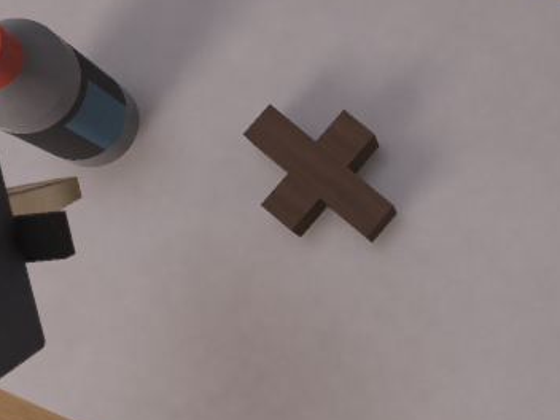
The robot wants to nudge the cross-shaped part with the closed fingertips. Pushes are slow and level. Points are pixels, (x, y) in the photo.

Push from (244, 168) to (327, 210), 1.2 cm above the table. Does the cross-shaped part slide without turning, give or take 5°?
No.
